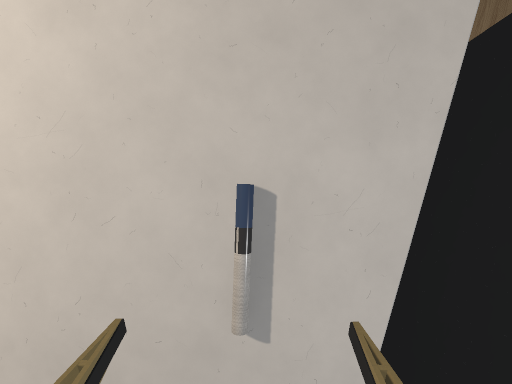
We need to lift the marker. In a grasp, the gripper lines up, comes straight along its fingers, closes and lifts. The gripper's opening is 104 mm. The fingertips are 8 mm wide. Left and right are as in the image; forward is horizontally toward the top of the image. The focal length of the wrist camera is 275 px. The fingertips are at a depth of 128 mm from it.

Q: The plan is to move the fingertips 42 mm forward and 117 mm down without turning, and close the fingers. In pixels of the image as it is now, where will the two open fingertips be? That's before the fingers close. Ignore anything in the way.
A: (189, 210) and (306, 211)

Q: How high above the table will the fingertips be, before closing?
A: 22 mm

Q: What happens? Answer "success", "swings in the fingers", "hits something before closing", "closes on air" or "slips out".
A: closes on air
